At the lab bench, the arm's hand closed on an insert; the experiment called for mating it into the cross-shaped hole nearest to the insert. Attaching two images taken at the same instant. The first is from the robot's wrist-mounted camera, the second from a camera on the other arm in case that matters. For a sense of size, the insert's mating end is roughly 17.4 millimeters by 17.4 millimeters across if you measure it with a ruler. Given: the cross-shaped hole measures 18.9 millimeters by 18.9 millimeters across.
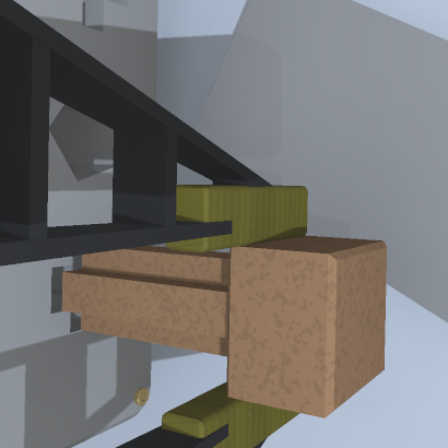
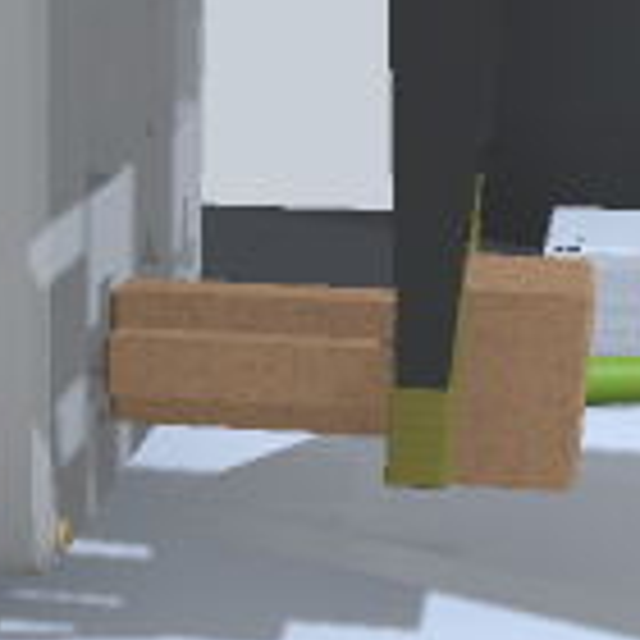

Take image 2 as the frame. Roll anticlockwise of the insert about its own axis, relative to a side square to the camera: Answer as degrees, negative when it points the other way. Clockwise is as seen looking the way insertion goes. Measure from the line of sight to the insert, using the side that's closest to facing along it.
+13
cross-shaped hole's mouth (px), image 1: [88, 283]
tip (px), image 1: [91, 284]
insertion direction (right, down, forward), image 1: [-0.89, -0.02, 0.45]
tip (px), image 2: [113, 349]
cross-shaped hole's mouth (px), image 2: [104, 350]
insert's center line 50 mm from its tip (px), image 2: [493, 368]
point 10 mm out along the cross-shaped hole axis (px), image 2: [178, 354]
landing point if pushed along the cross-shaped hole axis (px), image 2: [104, 349]
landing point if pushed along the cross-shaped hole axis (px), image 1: [87, 283]
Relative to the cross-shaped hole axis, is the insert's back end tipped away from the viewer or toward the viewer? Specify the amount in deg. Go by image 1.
0°
